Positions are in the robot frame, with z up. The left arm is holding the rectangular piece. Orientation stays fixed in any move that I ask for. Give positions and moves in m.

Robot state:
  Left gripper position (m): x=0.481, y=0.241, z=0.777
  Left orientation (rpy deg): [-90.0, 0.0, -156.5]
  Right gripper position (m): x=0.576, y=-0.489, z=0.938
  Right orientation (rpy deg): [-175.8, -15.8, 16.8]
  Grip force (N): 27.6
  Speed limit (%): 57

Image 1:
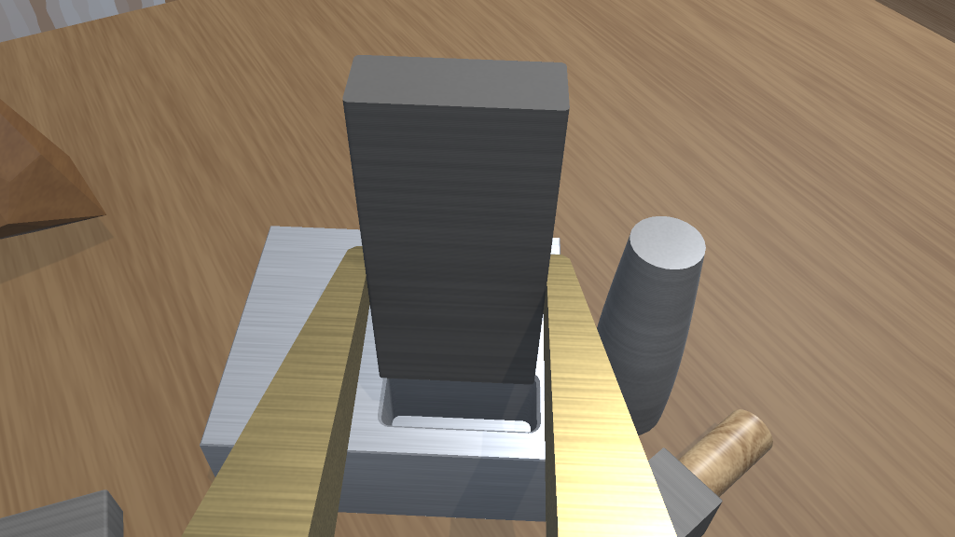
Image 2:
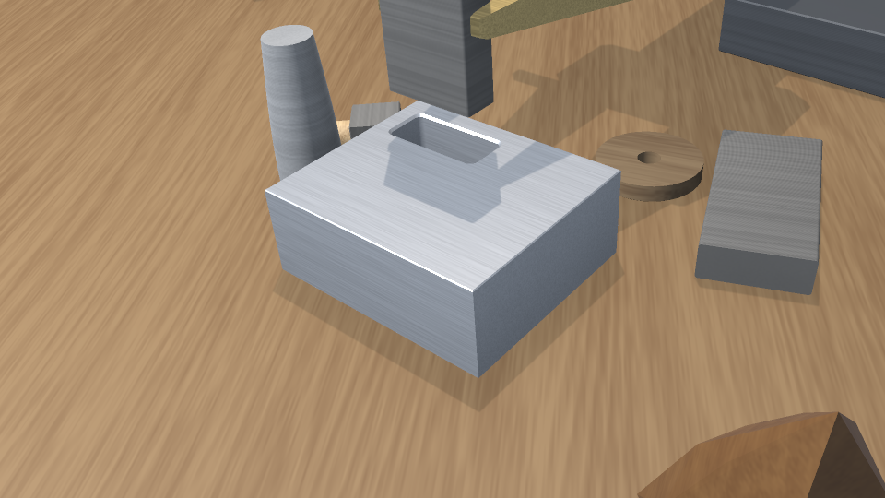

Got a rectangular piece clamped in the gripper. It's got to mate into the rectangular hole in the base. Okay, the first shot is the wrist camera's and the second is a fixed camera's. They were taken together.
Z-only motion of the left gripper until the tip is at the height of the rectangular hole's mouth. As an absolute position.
x=0.481, y=0.241, z=0.760
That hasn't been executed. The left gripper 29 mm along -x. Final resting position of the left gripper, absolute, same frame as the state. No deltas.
x=0.452, y=0.241, z=0.777
